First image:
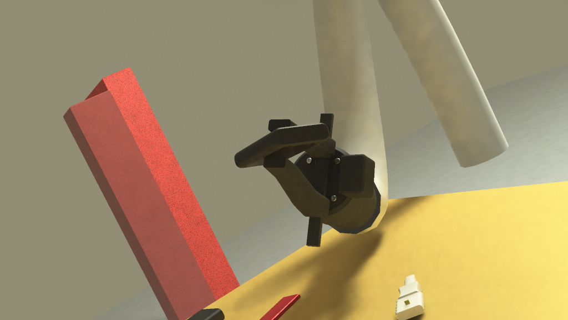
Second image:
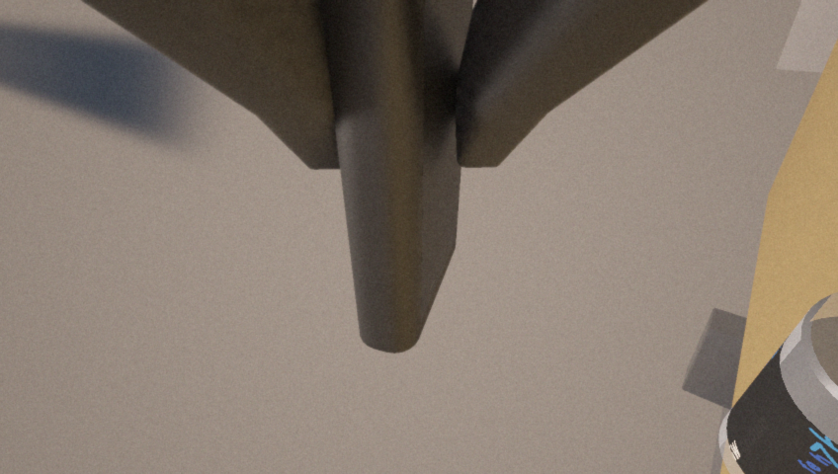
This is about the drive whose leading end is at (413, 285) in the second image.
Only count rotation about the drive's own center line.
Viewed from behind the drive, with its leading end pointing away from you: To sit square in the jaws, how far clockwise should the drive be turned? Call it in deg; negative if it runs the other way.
-20
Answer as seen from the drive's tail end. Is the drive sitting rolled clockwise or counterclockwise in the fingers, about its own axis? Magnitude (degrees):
20 degrees clockwise
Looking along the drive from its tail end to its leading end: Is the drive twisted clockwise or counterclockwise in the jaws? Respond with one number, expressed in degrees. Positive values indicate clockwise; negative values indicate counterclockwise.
20
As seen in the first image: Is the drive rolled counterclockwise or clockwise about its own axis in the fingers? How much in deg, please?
20 degrees counterclockwise
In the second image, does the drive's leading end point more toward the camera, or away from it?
Away
